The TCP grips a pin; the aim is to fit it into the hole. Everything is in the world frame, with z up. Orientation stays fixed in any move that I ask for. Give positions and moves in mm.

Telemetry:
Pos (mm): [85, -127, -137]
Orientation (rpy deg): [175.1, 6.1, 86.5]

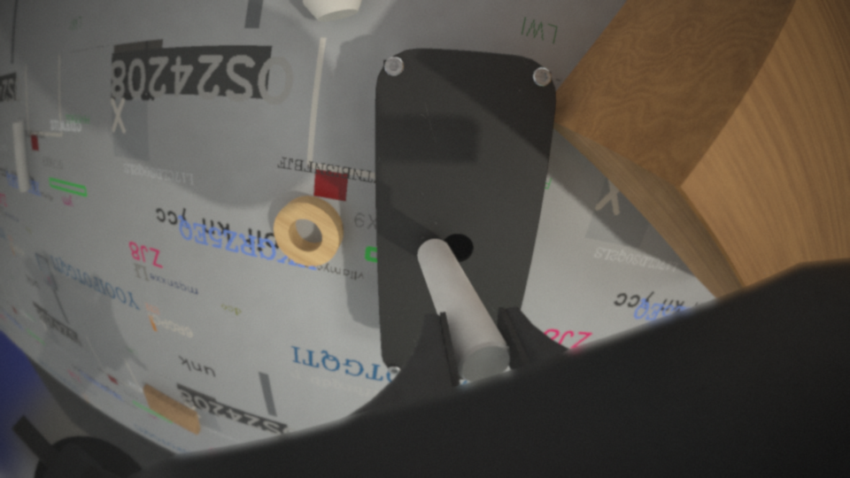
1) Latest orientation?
[175.1, 6.1, 86.5]
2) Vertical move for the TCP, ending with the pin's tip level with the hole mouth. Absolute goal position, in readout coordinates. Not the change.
[85, -127, -141]
